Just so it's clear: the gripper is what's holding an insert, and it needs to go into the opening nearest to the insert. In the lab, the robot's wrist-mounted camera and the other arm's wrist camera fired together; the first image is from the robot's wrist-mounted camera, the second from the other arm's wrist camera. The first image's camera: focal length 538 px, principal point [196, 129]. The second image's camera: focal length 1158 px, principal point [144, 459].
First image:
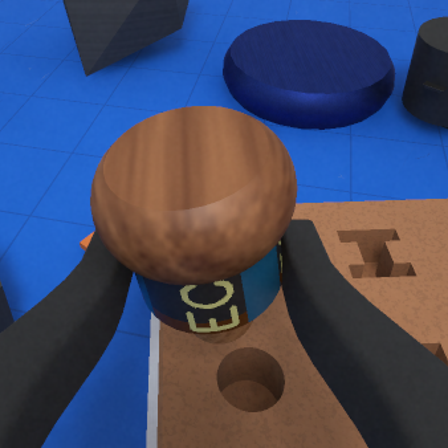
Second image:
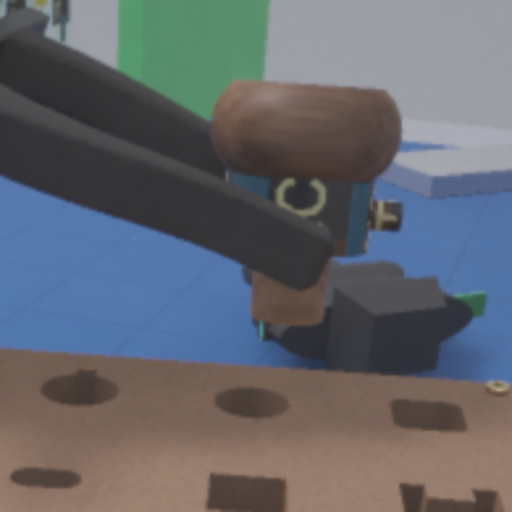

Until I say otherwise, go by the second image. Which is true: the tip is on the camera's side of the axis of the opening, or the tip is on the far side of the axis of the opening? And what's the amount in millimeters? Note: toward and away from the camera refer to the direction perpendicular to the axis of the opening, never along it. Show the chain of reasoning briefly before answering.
The second image: tip at [285, 318], opening at [251, 402]
The first image: tip at [220, 314], opening at [250, 378]
Let g be the gap along the axis, d the offset away from the second image's camera, and s the offset to the right in the second image
s ≈ 5.1 mm
In the second image it looks 16.8 mm out along the axis: 0.92 g + 0.4 d = 16.8
In the first image it looks -7.4 mm across the axis (right is positive): -0.98 d - 0.18 s = -7.4
Solving: g = 15.4 mm, d = 6.6 mm
=> Far side, 6.6 mm
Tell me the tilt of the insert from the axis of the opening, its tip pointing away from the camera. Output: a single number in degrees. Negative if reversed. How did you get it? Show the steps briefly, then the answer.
If it were straight, the insert would be seen about 70° from end-on
It's seen about 79° from end-on
Its upper end leans 79 - 70 = 9° away from the camera, so its tip points towards the camera
=> -9
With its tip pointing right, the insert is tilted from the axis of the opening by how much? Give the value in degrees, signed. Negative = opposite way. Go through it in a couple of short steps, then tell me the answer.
Tip at [285, 318]
30 mm back along its center line: [302, 158]
If it were straight, that would be at [300, 162]
The difference has a component of 1.6 px right
At about 5.47 px/mm, that's 1.6 / 5.47 = 0.3 mm
Its upper end leans asin(0.3 / 30) = 1° that way, so its tip points left
=> -1
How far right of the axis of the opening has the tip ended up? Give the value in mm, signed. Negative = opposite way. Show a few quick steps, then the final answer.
Tip at [285, 318], opening at [251, 402]
Gap along the axis ≈ 15.5 mm
Pushed straight in, it lands at [278, 391]
Its miss has a component of 25.9 px right
Scale that way ≈ 5.08 px/mm
Offset = 25.9 / 5.08 = 5.1 mm
=> 5.1
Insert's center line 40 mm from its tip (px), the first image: [188, 167]
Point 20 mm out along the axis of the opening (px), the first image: [255, 322]
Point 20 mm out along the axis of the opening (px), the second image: [260, 304]
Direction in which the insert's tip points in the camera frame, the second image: [-0.06, 0.95, 0.31]
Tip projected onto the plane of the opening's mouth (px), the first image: [219, 356]
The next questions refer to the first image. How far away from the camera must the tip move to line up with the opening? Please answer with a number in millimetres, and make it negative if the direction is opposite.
-4.2
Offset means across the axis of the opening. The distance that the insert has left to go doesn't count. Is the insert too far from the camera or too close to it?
Too far from the camera, by 4.2 mm.
